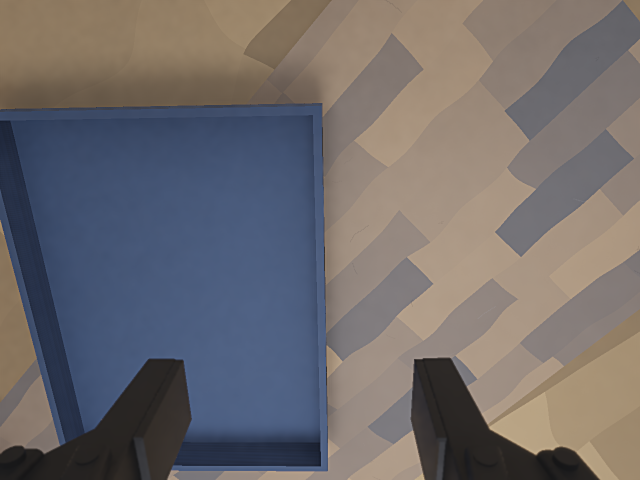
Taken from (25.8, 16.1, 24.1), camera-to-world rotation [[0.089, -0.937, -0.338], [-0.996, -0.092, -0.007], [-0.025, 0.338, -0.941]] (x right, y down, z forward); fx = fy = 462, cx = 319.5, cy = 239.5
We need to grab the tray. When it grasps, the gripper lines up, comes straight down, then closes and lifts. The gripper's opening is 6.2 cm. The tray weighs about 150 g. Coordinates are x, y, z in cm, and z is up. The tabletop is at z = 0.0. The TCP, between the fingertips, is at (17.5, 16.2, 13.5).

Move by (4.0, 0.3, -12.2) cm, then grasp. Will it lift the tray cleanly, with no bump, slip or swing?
Yes

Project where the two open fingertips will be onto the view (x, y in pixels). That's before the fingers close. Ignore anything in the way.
(253, 164) and (378, 162)

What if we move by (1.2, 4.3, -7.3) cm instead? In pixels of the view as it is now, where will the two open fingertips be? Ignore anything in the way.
(137, 243) and (285, 241)

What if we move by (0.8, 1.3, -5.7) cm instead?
(196, 276) and (356, 274)

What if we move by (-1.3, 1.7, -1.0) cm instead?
(141, 398) and (343, 398)
